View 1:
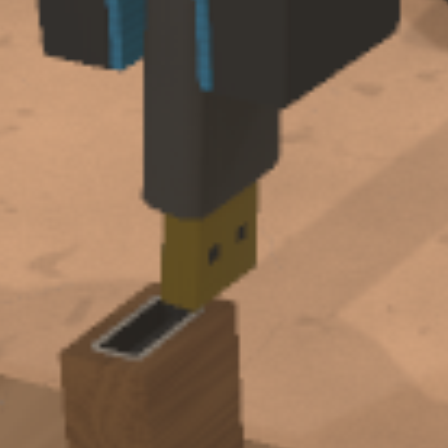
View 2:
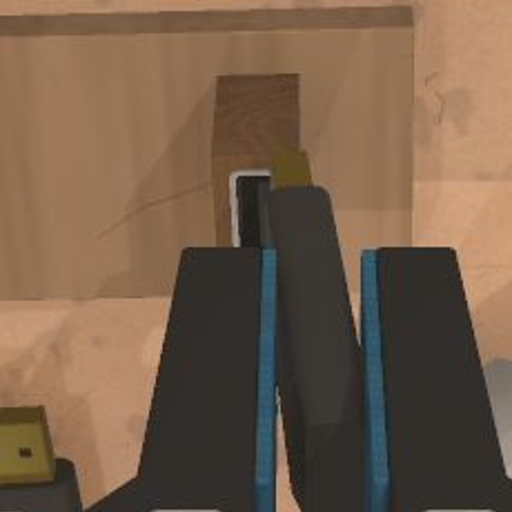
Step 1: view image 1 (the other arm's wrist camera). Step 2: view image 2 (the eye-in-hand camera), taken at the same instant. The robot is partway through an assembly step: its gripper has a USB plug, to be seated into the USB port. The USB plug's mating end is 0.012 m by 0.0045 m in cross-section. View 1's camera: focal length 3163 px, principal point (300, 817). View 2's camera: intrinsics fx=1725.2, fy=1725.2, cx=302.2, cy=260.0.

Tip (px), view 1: (208, 284)
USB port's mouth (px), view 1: (148, 327)
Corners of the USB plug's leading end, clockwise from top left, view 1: (159, 301), (221, 255), (256, 268), (195, 314)
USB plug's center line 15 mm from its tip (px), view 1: (212, 157)
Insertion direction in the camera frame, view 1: [0.03, 0.81, 0.59]
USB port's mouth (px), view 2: (257, 218)
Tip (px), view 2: (288, 191)
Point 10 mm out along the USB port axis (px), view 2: (255, 263)
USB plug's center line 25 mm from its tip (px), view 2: (308, 314)
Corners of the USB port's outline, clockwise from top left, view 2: (235, 176), (275, 175), (279, 258), (240, 259)
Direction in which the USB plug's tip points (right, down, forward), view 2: [-0.09, -0.57, 0.82]
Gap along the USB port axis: 3 mm
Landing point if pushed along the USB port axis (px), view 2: (288, 177)
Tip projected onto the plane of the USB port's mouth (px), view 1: (210, 312)
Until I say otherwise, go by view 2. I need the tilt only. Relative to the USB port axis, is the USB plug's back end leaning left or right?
Right
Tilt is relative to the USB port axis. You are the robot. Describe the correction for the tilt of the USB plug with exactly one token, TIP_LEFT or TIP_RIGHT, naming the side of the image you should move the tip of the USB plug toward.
TIP_RIGHT
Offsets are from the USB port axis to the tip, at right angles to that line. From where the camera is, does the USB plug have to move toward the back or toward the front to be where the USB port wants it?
back
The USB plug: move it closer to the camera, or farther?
Farther
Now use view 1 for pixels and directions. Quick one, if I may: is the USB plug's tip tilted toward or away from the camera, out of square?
Away
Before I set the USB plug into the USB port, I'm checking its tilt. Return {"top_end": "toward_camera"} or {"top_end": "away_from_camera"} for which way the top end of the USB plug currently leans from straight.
{"top_end": "toward_camera"}
